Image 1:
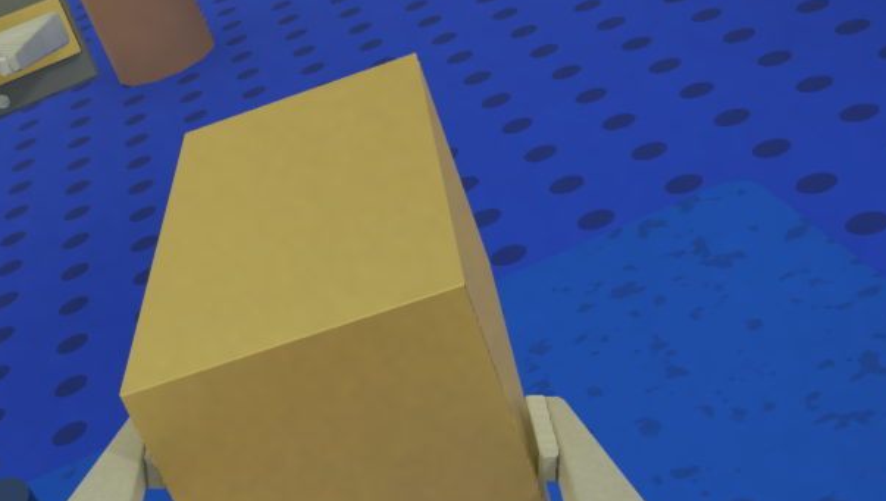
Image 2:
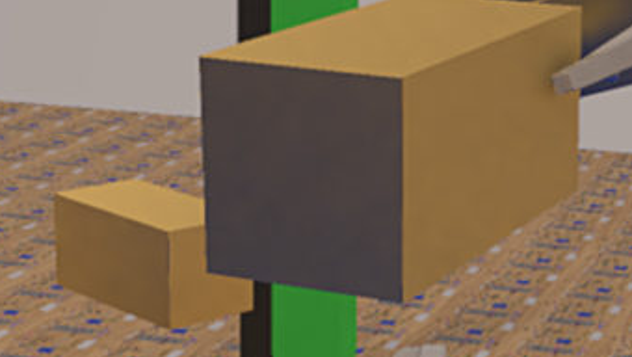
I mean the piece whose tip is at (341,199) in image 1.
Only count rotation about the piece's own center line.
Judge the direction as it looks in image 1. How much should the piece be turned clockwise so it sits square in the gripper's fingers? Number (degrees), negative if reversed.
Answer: 19
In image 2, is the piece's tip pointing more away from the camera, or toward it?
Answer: toward
